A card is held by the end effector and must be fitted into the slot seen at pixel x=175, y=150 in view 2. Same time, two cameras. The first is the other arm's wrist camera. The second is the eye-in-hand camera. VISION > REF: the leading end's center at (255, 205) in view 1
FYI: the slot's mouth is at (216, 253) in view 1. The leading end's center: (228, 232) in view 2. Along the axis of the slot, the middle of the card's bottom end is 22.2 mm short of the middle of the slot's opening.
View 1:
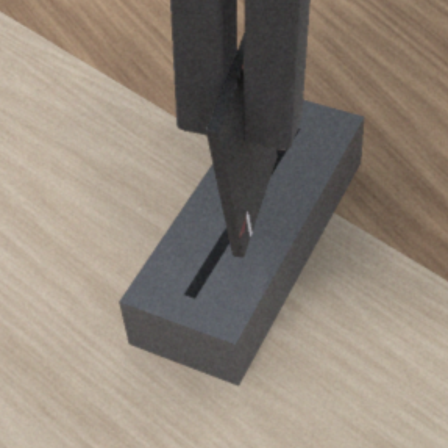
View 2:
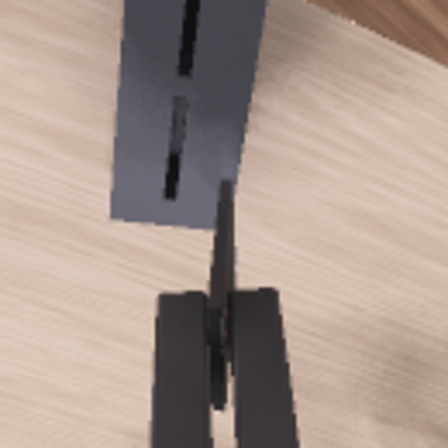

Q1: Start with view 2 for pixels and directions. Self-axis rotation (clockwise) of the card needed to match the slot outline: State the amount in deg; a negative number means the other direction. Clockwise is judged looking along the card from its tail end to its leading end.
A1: +10

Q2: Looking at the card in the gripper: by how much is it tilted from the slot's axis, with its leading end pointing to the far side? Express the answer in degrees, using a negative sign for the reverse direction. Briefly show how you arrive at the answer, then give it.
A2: If it were straight, the card would be seen about 35° from end-on
It's seen about 40° from end-on
Its tail end leans 40 - 35 = 5° to the far side, so its leading end points to the near side
Answer: -5

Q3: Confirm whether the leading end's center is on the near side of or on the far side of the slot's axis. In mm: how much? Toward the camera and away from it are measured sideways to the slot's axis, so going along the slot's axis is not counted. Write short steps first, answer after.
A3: View 2: leading end at (228, 232), slot at (175, 150)
View 1: leading end at (255, 205), slot at (216, 253)
Let g be the gap along the axis, d the offset away from view 2's camera, and s the offset to the right in view 2
s ≈ 10.9 mm
In view 2 it looks 13.9 mm out along the axis: 0.5 g + 0.87 d - 0.06 s = 13.9
In view 1 it looks 8.0 mm out along the axis: 0.65 g - 0.69 d - 0.34 s = 8.0
Solving: g = 22.2 mm, d = 4.0 mm
Answer: 4.0 mm to the far side

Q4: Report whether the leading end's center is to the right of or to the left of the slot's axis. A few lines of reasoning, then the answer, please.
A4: Leading end at (228, 232), slot at (175, 150)
Gap along the axis ≈ 22.2 mm
Pushed straight in, it lands at (228, 169)
Its miss has a component of 53.9 px right
Scale that way ≈ 4.96 px/mm
Offset = 53.9 / 4.96 = 10.9 mm
Answer: Right

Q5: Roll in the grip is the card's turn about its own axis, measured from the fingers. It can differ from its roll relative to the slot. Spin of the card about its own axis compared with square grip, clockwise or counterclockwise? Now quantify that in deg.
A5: 0°

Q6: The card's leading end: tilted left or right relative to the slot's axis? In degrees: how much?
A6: 3° right

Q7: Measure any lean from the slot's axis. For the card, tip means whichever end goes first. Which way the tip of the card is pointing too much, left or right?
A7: It points too much to the right.

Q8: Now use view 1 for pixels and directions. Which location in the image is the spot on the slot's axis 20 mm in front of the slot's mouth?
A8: (209, 185)

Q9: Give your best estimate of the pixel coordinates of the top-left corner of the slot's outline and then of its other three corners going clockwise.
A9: (236, 210), (247, 214), (195, 299), (183, 294)

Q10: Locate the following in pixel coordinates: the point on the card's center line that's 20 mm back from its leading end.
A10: (242, 129)

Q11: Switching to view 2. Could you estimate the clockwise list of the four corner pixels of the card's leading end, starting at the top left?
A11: (220, 179), (232, 179), (236, 280), (225, 280)

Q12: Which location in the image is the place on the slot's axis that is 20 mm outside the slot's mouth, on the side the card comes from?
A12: (170, 204)

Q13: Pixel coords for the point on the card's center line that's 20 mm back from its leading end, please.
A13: (221, 309)

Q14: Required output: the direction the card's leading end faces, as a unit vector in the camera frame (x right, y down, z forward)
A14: [0.11, -0.71, 0.70]

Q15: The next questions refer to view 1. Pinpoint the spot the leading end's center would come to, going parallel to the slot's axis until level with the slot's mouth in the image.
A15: (259, 281)
